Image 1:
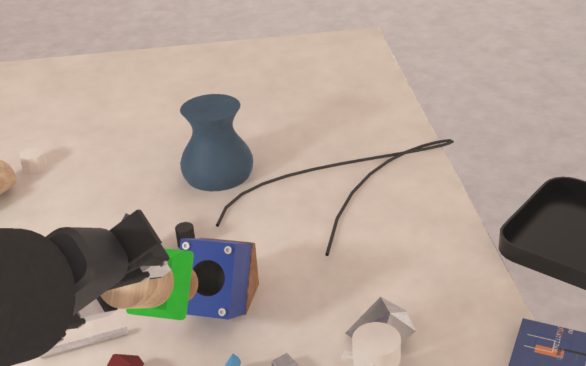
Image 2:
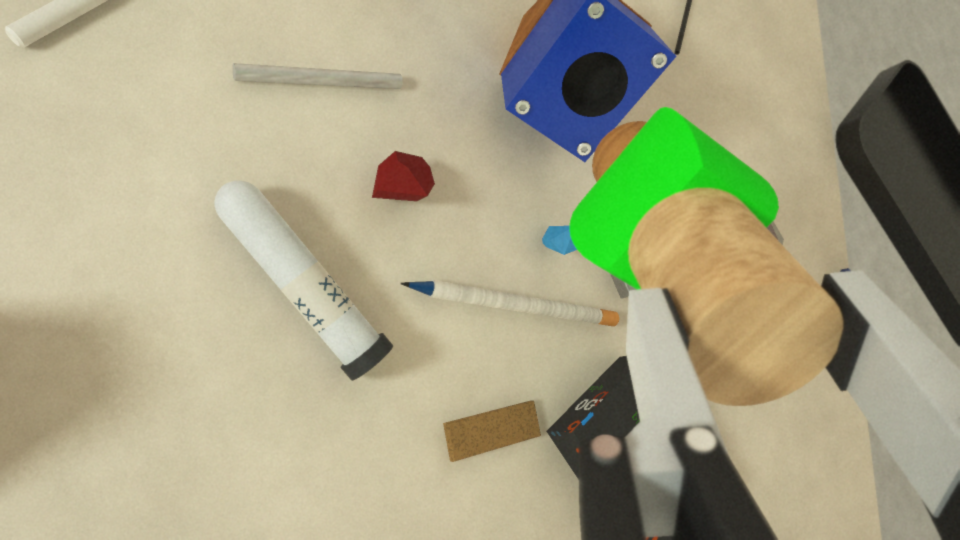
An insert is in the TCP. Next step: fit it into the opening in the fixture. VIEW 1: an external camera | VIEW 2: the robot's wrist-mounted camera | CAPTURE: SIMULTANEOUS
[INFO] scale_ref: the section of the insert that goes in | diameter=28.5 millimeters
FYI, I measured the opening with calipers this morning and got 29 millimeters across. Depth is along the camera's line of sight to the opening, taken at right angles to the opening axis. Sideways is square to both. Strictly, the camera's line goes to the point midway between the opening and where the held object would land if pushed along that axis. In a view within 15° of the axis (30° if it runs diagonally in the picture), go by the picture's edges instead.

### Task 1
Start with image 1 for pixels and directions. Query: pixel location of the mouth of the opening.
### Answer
x=207, y=278
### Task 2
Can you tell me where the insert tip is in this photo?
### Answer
x=180, y=283
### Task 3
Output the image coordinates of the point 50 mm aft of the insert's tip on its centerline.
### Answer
x=154, y=282
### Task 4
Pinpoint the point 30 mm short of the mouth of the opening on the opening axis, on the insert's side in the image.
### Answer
x=195, y=279
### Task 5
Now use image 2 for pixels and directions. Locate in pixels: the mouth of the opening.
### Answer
x=594, y=85
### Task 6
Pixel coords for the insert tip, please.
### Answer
x=631, y=159
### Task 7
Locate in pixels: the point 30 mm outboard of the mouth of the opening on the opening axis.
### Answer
x=607, y=111
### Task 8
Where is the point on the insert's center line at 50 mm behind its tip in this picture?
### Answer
x=679, y=228
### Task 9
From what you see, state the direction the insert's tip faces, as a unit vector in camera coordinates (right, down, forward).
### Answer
[-0.06, -0.54, 0.84]
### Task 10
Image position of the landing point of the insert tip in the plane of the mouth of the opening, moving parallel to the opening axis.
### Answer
x=598, y=89
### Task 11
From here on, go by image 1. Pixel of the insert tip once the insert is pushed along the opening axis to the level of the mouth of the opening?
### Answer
x=210, y=279
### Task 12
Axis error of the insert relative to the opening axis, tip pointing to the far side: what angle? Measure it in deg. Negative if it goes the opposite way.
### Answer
1.4
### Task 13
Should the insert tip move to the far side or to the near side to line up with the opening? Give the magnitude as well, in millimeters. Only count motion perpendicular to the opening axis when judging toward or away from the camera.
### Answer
Far side, 2.2 mm
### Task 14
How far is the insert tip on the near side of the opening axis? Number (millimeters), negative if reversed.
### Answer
2.2
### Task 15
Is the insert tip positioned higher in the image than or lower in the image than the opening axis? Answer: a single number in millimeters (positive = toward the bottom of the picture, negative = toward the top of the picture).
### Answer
1.2
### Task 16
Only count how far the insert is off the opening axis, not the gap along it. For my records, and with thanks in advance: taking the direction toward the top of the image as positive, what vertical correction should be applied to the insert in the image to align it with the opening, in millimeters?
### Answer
+1.2 mm
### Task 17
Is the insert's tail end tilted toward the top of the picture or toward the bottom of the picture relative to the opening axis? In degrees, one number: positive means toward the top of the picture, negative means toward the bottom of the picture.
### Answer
3.9
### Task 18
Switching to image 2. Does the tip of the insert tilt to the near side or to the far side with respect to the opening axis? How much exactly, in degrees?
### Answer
Far side, 1.4°
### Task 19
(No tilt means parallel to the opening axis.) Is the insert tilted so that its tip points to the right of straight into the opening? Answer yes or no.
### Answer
no
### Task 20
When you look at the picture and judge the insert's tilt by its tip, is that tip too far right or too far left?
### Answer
The tip is too far left.
